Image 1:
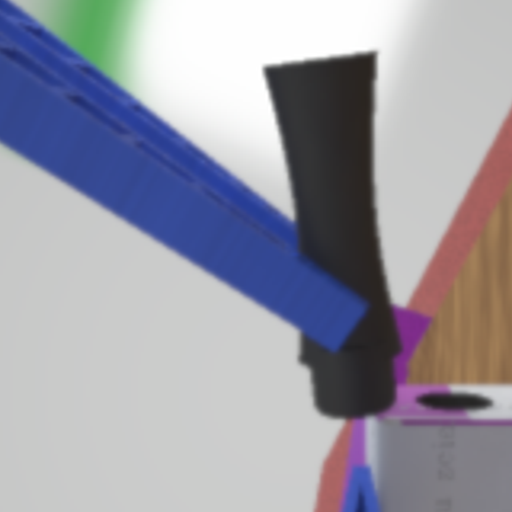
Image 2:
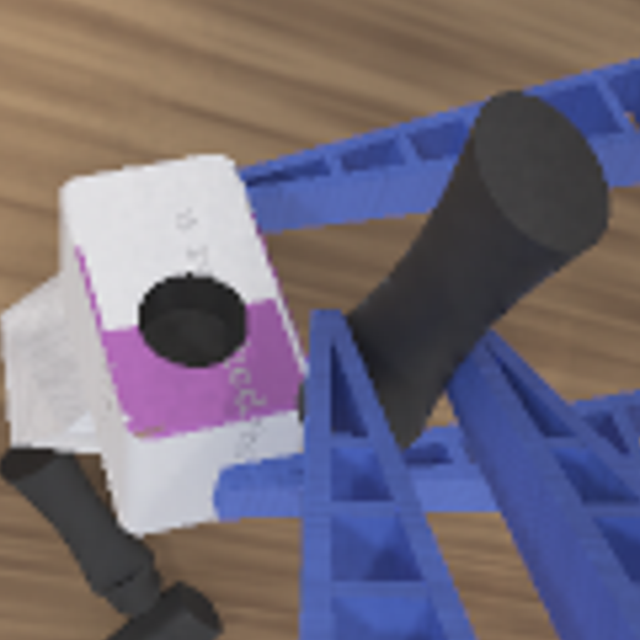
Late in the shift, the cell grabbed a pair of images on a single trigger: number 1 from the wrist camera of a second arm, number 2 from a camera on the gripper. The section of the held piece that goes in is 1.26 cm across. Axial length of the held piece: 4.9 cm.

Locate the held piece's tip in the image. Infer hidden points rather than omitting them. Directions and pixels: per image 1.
(355,403)
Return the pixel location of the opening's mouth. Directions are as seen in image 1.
(454,401)
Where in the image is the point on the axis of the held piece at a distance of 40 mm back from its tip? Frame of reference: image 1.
(326,129)
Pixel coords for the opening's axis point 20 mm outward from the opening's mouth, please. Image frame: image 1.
(459,279)
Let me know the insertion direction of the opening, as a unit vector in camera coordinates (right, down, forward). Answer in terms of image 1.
[0.00, 0.97, 0.24]
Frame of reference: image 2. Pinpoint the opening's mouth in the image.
(193,319)
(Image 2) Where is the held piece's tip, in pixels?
(350,412)
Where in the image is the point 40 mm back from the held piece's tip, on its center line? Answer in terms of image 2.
(497,225)
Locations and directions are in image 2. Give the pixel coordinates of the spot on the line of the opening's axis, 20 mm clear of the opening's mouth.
(205,216)
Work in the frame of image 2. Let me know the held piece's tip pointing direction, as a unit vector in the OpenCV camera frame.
[-0.18, 0.51, 0.84]
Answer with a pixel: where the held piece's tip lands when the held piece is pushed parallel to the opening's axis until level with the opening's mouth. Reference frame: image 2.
(346,425)
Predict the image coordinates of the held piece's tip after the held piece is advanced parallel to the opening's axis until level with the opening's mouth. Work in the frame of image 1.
(355,422)
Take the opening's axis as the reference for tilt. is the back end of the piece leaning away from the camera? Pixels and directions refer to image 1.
no
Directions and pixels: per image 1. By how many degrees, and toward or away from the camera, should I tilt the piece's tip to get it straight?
9 degrees, toward the camera.
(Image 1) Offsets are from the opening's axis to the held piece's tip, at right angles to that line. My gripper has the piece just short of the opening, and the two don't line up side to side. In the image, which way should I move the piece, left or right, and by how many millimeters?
Right, 15 mm
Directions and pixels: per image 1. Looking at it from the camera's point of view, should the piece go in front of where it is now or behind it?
behind
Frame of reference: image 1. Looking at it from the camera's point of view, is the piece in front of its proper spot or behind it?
front
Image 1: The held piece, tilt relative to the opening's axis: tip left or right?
right
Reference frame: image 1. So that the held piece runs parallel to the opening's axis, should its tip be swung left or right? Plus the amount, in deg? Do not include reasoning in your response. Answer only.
left, 6 deg
